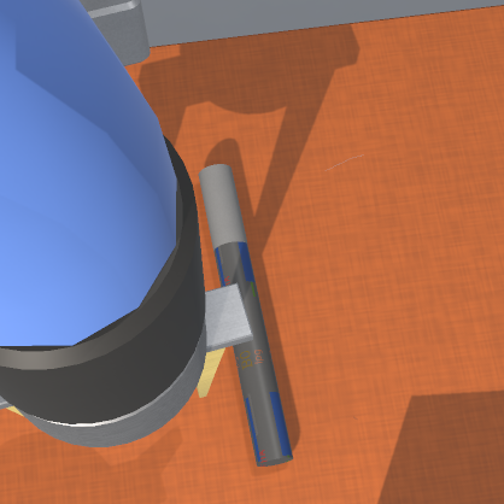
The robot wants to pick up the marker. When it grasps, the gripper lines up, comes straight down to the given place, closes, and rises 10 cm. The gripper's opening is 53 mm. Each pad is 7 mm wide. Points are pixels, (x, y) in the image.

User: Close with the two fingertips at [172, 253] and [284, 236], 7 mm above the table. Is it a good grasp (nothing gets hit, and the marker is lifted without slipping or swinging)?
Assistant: Yes
